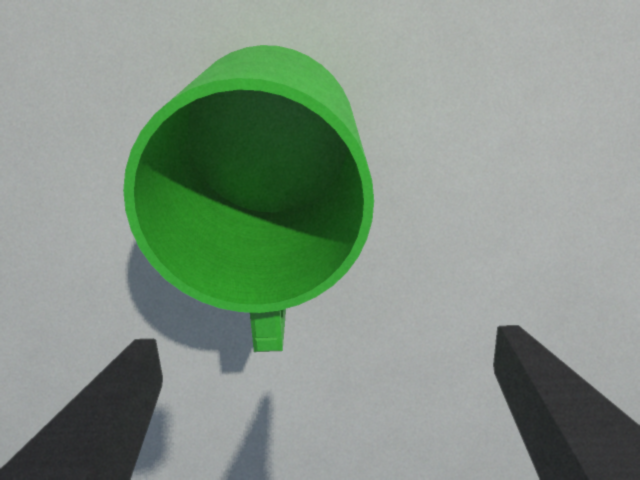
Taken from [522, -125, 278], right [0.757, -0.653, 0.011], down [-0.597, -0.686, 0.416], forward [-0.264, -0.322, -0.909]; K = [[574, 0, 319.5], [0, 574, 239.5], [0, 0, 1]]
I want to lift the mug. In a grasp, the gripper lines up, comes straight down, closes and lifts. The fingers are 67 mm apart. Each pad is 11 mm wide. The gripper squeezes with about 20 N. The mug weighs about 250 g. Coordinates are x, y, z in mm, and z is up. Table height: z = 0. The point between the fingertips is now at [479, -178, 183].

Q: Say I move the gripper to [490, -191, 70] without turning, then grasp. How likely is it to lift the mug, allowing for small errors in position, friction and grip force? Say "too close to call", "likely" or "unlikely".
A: likely

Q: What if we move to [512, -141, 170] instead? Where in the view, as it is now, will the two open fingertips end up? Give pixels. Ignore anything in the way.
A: [148, 95] and [511, 81]

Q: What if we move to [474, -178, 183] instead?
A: [140, 373] and [471, 361]

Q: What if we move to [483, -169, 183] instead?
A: [138, 319] and [485, 306]
